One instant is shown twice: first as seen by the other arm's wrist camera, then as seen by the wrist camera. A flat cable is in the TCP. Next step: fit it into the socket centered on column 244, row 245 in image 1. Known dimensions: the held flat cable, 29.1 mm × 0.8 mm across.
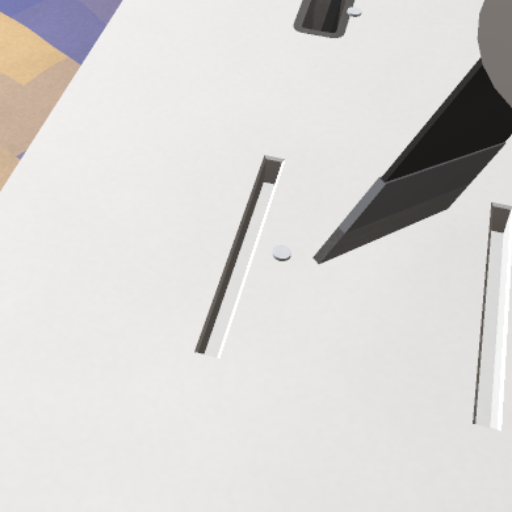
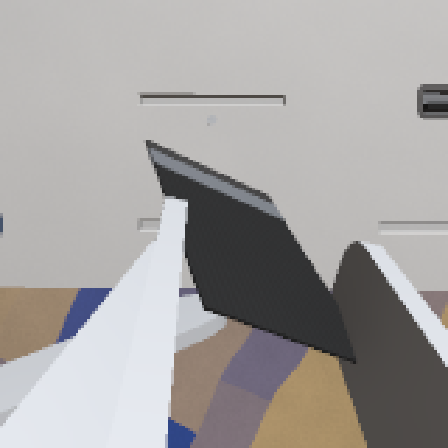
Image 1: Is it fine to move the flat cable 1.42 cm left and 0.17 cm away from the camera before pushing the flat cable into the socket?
Not yet. Tilt the flat cable's tail end 26 degrees left and 13 degrees toward the camera, pivoting on its tip. Turn it 29 degrees counterclockwise, as seen from its tail end. Then make that move, and guide it straight in.
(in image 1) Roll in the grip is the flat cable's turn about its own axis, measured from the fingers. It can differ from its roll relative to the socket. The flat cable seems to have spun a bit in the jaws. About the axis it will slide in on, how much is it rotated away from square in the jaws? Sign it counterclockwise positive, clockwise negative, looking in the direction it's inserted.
-18°
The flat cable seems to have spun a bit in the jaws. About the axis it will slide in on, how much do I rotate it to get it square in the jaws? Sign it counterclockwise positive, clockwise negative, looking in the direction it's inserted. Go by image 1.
18°
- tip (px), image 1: x=387, y=230
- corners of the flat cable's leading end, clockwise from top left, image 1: x=314, y=256, x=440, y=204, x=446, y=209, x=321, y=263
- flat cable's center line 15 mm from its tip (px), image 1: x=483, y=119
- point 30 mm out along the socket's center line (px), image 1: x=266, y=8
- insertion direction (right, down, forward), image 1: [-0.01, 0.78, 0.63]
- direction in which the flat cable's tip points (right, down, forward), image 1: [-0.48, 0.73, 0.48]
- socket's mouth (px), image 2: x=212, y=100
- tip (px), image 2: x=209, y=169
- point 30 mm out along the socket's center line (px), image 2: x=213, y=86
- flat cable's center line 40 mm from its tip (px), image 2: x=274, y=296
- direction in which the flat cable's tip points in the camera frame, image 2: [-0.21, -0.41, 0.89]
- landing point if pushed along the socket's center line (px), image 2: x=209, y=168
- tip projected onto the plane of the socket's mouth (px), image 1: x=376, y=280
